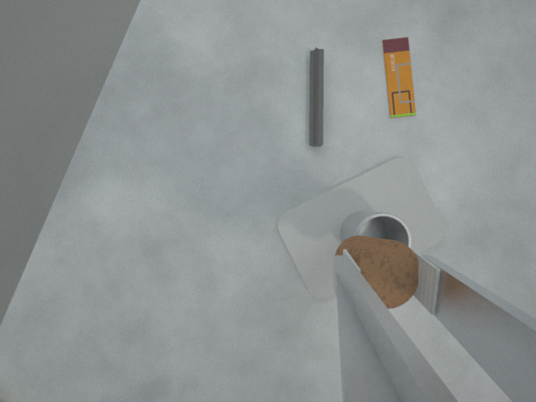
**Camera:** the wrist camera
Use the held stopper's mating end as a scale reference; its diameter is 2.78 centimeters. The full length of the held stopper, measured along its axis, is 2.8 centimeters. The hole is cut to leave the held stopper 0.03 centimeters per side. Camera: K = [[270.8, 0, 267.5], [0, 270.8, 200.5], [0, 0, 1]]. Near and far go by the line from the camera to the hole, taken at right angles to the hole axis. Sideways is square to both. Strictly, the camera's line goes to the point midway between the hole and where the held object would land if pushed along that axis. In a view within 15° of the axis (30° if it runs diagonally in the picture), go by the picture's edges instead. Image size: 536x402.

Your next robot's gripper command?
Tilt the held stopper's tail end 5 degrees toward the bottom of the picture and 9 degrees nearer to the camera, pivoting on its leading end. Move the held stopper 15.6 mm toward the top of the picture and 10.7 mm further from the camera. Then guide it straight in.
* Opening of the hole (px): (383, 241)
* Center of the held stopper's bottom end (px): (357, 260)
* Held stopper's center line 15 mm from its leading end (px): (373, 267)
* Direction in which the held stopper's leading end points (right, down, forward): [-0.17, 0.00, 0.99]
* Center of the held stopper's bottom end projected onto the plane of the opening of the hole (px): (353, 256)
